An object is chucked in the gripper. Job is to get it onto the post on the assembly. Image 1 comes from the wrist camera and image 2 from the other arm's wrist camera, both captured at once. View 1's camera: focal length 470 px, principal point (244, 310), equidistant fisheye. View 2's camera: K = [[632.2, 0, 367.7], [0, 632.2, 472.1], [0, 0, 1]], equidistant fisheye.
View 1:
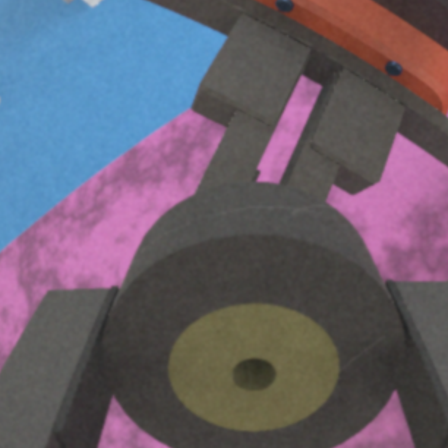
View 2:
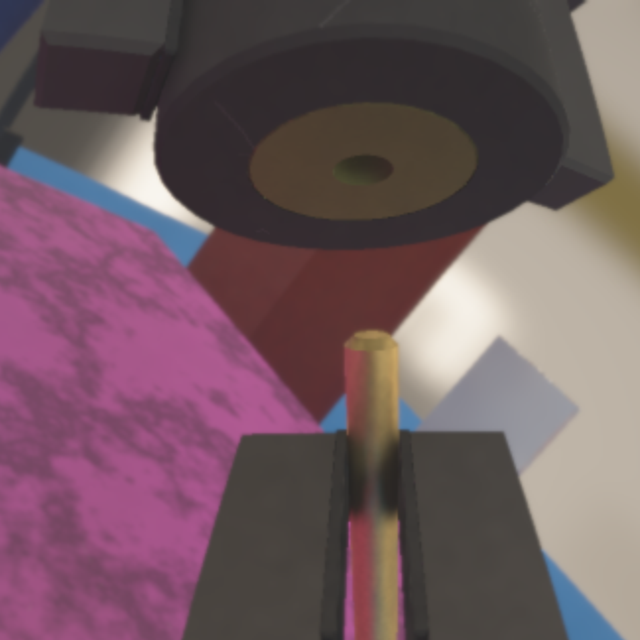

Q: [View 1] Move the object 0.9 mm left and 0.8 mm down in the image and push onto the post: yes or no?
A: No. Swing the object's tail end 10 degrees right and 27 degrees up in the image, pivoting on its leading end. Then make that move, and push it straight on.
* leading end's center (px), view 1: (252, 298)
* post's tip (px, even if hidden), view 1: (229, 293)
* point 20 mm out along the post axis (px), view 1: (250, 305)
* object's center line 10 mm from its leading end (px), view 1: (253, 335)
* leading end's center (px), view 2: (363, 170)
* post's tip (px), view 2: (371, 334)
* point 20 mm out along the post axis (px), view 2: (367, 143)
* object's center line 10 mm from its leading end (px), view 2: (358, 93)
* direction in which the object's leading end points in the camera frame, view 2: [0.06, 1.00, -0.07]
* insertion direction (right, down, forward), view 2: [0.02, 0.90, 0.43]
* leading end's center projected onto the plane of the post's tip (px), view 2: (366, 337)
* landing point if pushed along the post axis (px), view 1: (234, 289)
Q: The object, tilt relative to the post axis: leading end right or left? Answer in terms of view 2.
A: right
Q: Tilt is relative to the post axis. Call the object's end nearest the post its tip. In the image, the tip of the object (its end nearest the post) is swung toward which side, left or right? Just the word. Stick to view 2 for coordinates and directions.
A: right
